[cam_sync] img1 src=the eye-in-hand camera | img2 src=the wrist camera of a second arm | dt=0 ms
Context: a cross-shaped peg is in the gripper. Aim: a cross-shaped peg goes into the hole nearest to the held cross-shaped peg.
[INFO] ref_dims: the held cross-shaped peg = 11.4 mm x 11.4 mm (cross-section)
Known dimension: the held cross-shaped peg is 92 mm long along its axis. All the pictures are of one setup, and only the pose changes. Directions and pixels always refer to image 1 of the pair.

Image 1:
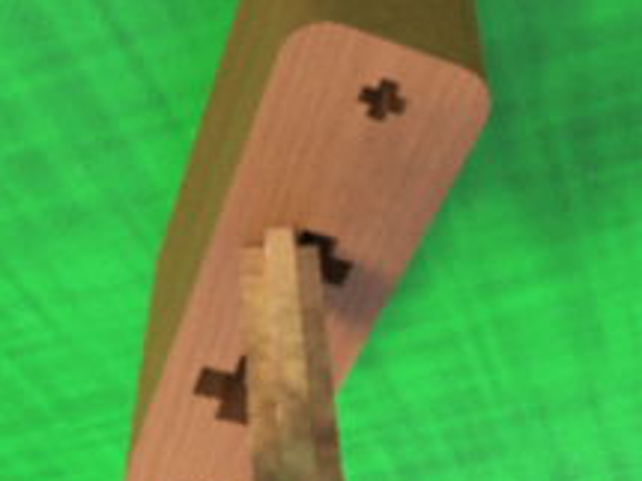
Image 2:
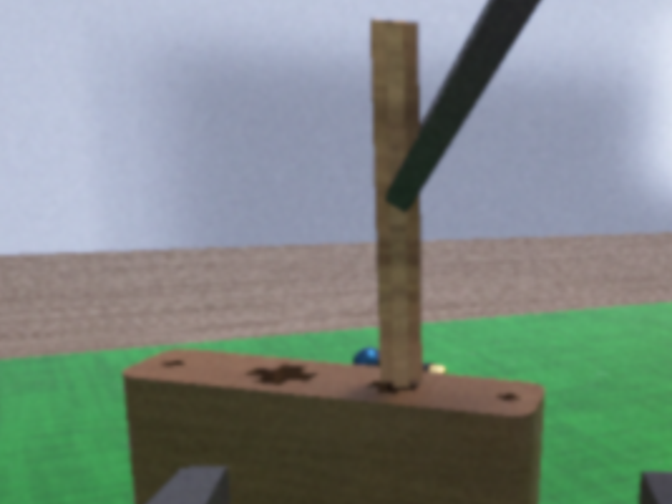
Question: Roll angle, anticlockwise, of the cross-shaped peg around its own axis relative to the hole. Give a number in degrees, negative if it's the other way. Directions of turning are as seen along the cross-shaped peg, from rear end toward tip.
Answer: 17.5
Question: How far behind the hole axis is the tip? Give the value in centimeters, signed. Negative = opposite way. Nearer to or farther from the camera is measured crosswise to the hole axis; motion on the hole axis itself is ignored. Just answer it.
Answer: -0.20

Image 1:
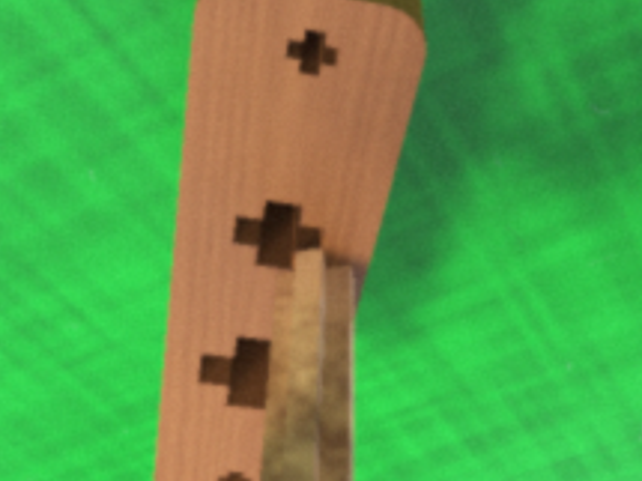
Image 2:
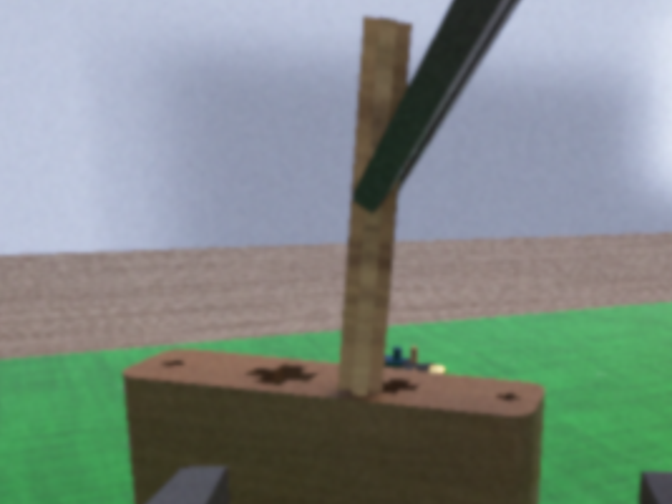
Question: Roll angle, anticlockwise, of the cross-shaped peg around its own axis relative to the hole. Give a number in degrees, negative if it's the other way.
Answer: 19.2
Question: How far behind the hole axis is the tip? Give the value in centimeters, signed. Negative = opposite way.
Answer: 0.77

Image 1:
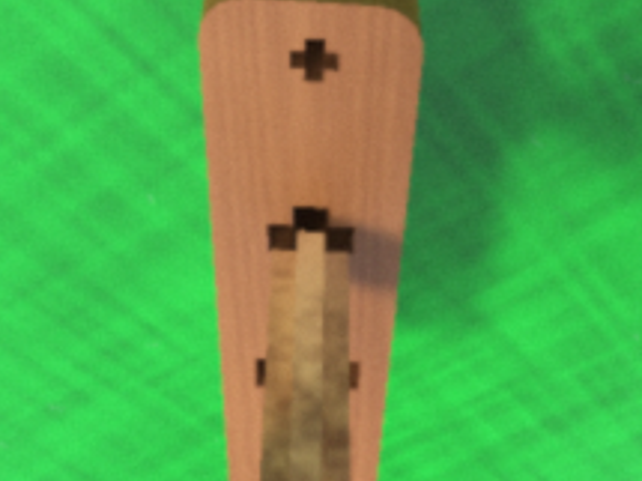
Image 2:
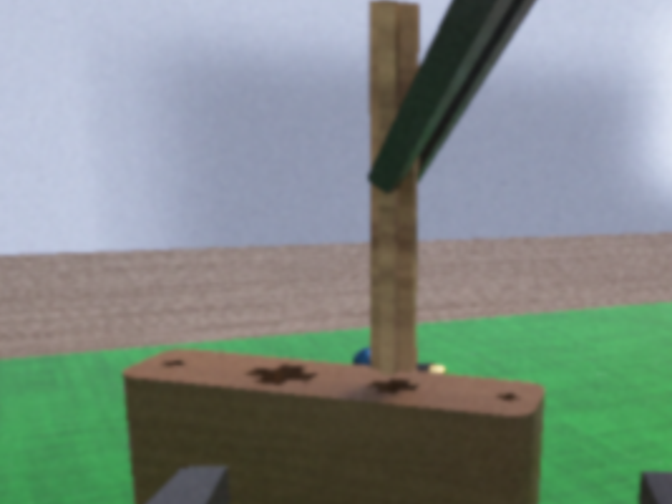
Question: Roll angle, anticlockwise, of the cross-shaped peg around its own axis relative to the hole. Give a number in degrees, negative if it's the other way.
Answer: 0.0
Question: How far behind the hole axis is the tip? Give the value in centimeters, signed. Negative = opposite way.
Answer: 0.00

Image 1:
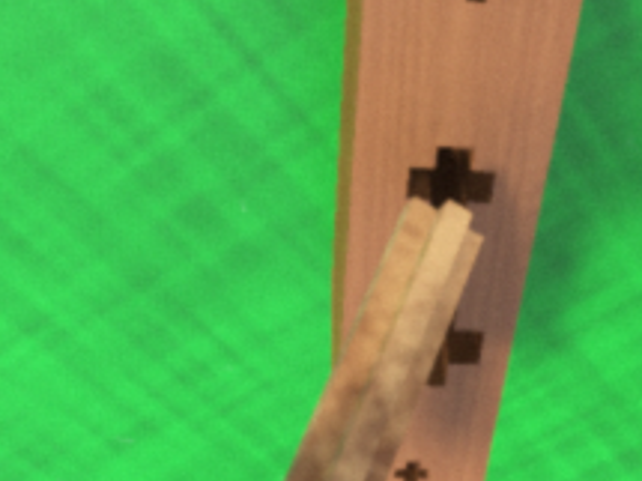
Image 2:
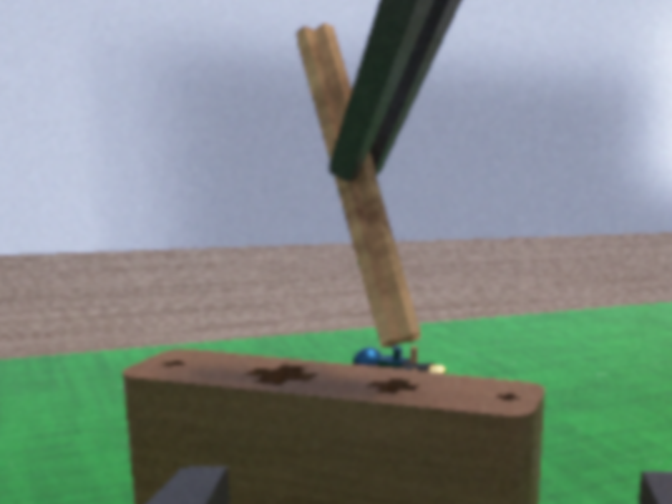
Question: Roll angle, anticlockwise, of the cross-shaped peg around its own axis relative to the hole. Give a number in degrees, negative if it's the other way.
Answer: -22.4
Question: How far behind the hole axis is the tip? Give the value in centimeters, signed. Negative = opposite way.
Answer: -0.18

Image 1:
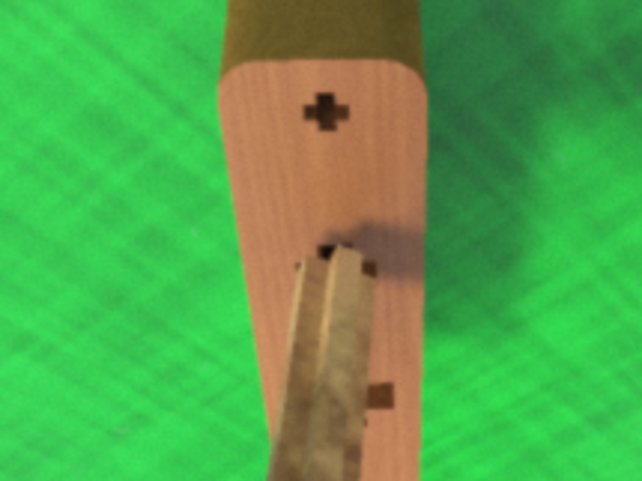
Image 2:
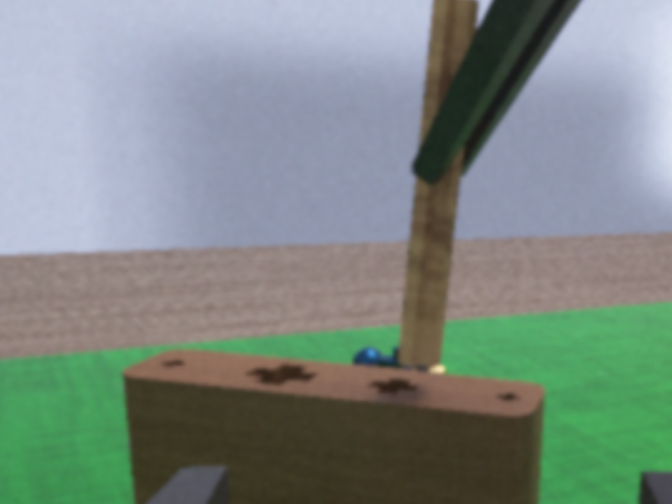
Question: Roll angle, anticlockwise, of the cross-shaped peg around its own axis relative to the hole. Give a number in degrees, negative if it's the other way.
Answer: -23.6
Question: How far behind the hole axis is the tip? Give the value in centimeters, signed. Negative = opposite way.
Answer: -0.71
